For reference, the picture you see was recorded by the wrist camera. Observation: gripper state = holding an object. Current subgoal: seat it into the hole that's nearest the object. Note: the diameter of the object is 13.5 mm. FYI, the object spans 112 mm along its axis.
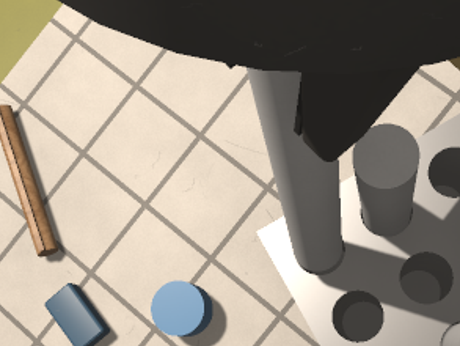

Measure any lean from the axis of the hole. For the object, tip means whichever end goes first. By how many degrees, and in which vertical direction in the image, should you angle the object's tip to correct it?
10° up
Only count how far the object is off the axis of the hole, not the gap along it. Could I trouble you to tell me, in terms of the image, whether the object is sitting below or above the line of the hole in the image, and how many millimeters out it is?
Below, 1 mm
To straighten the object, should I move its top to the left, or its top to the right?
Top to the left
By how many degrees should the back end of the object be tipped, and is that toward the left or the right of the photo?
3°, toward the left.
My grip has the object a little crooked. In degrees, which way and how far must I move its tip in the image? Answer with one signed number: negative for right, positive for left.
-3°
